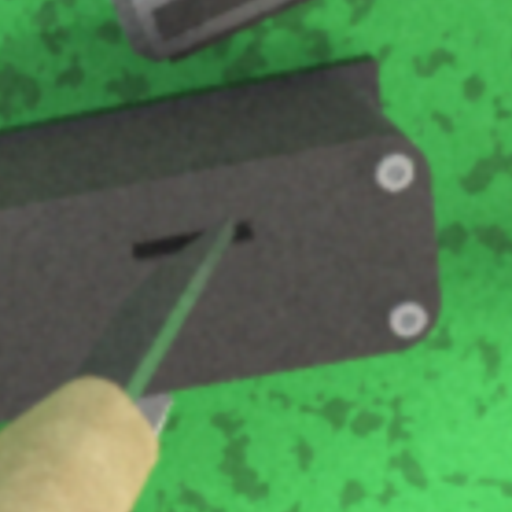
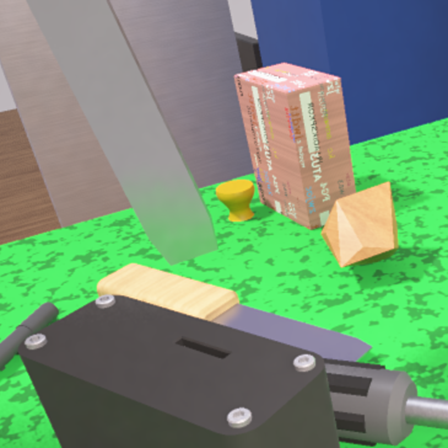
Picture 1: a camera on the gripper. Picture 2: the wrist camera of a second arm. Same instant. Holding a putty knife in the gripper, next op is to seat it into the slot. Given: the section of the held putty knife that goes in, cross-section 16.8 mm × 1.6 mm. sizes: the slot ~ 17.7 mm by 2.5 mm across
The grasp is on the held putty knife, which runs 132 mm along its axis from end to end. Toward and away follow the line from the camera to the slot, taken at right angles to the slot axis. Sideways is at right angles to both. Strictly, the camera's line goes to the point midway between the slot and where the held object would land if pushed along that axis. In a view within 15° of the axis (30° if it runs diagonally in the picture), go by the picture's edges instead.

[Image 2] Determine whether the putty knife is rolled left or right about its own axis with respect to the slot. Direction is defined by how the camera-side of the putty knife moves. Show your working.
Across its tip, its midline runs from (171, 265) to (218, 249)
Matched to the slot, that would run from (179, 260) to (211, 254)
So it's rolled about 30° right
=> Right

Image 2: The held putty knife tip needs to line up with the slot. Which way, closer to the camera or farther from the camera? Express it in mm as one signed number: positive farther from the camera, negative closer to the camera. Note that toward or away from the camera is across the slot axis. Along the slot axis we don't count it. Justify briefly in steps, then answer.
Image 2: tip at (194, 257), slot at (201, 347)
Image 1: tip at (193, 244), slot at (191, 242)
Let g be the gap along the axis, d the offset away from image 2's camera, and s the offset to the right in image 2
s ≈ 4.4 mm
In image 2 it looks 21.8 mm out along the axis: 0.86 g + 0.51 d - 0.01 s = 21.8
In image 1 it looks 0.4 mm out along the axis: 0.29 g - 0.72 d - 0.63 s = 0.4
Solving: g = 22.6 mm, d = 4.7 mm
=> -4.7

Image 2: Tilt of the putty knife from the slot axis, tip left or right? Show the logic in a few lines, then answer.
Tip at (194, 257)
50 mm back along its center line: (94, 54)
If it were straight, that would be at (136, 46)
The difference has a component of 43.5 px left
At about 4.82 px/mm, that's 43.5 / 4.82 = 9.0 mm
Its back end leans asin(9.0 / 50) = 10° that way, so its tip points right
=> Right

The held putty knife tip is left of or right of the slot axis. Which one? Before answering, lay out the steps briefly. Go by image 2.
Tip at (194, 257), slot at (201, 347)
Gap along the axis ≈ 22.6 mm
Pushed straight in, it lands at (215, 333)
Its miss has a component of 17.3 px right
Scale that way ≈ 3.97 px/mm
Offset = 17.3 / 3.97 = 4.4 mm
=> Right

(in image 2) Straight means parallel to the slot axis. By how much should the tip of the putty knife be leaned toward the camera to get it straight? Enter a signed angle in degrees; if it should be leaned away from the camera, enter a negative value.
-14°

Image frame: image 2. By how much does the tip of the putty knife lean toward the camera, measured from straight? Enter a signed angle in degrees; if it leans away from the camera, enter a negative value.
14°
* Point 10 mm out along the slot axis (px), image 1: (198, 261)
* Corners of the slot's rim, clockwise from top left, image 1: (131, 245), (249, 222), (251, 239), (134, 261)
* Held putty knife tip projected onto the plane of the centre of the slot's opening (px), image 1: (177, 202)
